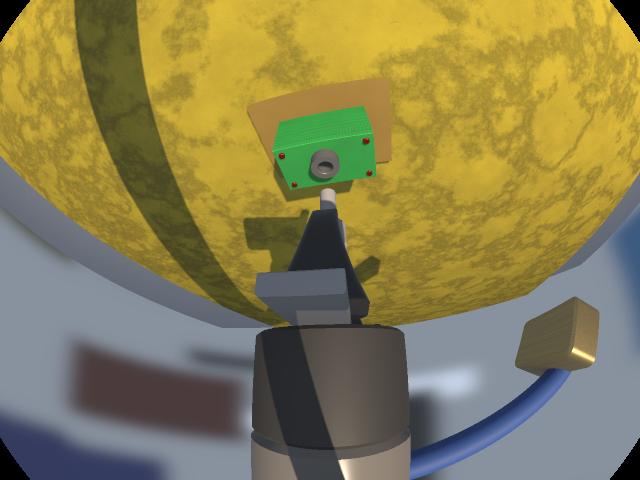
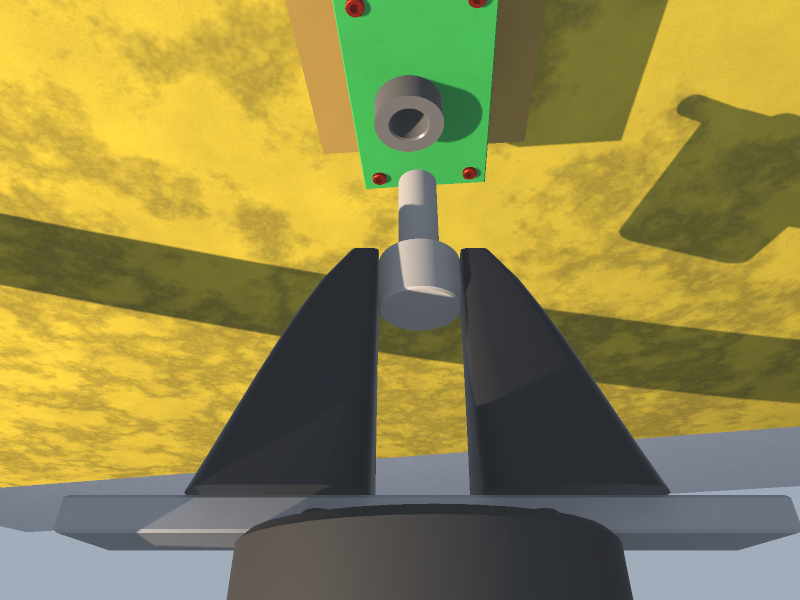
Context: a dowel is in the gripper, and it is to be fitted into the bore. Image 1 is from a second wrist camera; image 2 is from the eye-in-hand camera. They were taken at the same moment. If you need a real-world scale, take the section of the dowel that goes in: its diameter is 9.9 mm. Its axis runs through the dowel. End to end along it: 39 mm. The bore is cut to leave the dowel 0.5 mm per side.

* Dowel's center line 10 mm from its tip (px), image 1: x=328, y=205
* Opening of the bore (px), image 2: x=409, y=125
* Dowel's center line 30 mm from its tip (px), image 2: x=419, y=277
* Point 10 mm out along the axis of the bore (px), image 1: x=325, y=177
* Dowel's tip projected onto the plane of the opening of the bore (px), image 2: x=415, y=122
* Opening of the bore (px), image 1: x=325, y=168
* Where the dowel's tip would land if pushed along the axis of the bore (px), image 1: x=326, y=169
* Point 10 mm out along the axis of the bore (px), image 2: x=409, y=149
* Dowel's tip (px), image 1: x=327, y=193
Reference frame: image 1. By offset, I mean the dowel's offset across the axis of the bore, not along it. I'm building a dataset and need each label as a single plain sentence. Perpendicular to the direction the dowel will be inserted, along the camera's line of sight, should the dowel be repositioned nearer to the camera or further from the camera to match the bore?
It should be repositioned nearer to the camera.
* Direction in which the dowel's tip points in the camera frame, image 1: [0.00, -0.84, 0.54]
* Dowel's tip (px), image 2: x=417, y=183
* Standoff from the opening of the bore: 23.6 mm
